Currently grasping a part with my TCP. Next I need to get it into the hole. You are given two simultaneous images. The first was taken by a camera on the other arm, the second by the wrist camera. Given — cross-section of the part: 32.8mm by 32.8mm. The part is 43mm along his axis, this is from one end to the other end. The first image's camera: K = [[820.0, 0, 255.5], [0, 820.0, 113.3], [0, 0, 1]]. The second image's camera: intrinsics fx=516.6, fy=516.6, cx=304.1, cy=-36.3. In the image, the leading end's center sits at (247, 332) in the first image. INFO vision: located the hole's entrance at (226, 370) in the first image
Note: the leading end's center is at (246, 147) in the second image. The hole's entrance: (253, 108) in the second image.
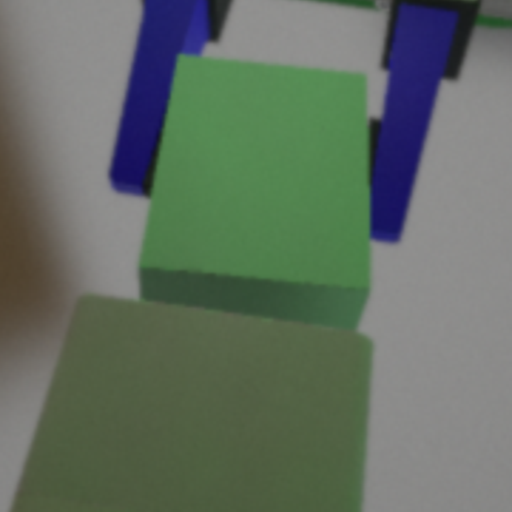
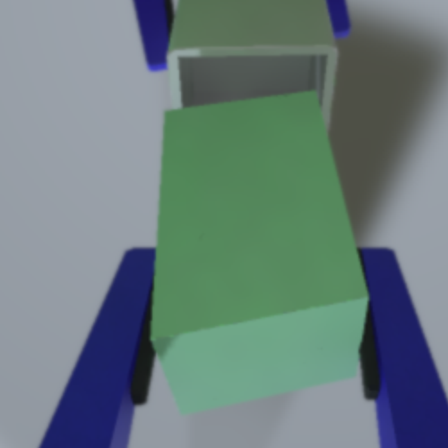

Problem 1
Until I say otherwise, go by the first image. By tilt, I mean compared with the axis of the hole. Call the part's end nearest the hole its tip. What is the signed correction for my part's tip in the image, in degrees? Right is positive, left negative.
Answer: -4°

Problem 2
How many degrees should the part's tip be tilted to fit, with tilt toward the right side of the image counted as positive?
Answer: -4°

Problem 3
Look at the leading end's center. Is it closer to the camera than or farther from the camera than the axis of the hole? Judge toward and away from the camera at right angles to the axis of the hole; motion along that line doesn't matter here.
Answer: Farther

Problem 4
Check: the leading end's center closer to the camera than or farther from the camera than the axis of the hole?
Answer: Farther

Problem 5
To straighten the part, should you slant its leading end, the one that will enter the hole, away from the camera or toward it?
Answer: away

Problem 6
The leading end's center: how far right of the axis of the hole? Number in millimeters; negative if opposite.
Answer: 2

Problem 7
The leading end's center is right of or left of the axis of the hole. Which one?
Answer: Right

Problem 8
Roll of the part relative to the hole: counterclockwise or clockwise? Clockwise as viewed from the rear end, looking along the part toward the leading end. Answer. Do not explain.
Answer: Counterclockwise

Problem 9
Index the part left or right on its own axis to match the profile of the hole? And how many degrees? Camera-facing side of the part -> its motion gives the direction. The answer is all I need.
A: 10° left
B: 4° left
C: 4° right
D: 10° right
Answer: B
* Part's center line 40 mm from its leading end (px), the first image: (263, 135)
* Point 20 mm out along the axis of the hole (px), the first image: (248, 249)
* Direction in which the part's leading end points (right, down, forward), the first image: [-0.07, 0.74, -0.66]
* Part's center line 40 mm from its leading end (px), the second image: (265, 343)
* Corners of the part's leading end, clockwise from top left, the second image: (164, 110), (315, 89), (313, 177), (184, 198)
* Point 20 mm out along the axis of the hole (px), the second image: (254, 180)
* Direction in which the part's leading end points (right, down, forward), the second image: [-0.17, -0.55, 0.81]
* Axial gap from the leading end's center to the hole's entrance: 8 mm
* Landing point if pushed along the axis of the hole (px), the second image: (246, 121)
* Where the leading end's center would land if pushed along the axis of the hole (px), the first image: (238, 382)

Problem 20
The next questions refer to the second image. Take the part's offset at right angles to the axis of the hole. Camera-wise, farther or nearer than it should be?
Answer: Farther

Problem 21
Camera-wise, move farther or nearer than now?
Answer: Nearer
